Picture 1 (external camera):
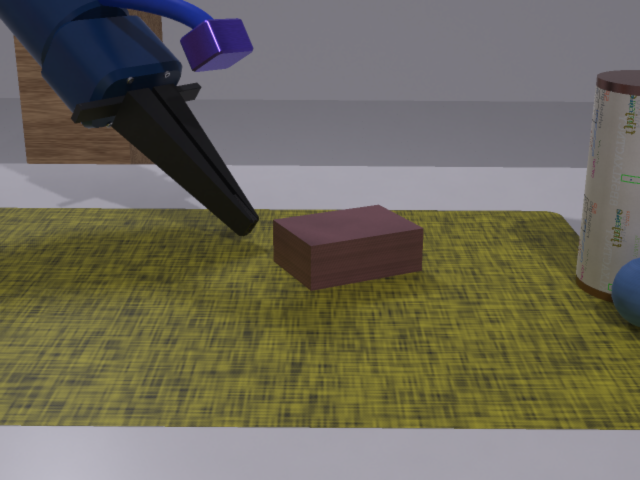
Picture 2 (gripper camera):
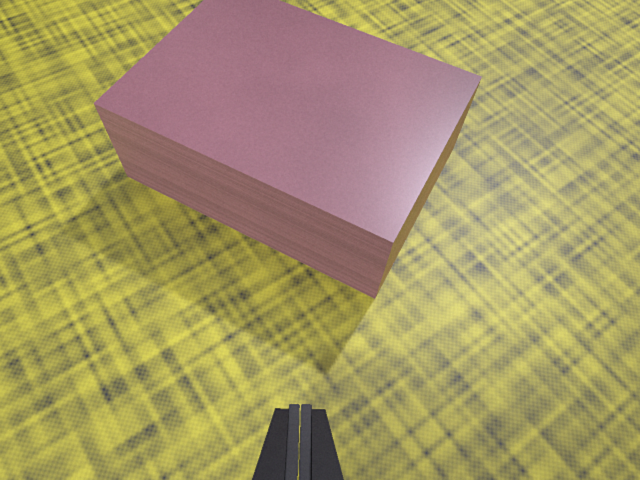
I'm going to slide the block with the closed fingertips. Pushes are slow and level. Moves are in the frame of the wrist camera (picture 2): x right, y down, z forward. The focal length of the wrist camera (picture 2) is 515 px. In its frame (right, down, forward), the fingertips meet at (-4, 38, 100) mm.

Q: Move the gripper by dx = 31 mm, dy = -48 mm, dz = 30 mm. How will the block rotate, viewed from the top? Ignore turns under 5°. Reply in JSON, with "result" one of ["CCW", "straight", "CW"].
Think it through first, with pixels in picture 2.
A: The push goes from (299, 435) to (429, 198).
In picture 2, it goes mostly up.
The center of mass is at (295, 129). Projected to the push's height, it's at (295, 137).
The push's line passes right of the center of mass.
Pushing up, right of the center of mass, turns it counterclockwise.
Answer: {"result": "CCW"}

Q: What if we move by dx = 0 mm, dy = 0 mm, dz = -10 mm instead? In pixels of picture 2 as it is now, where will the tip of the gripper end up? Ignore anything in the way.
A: (297, 457)
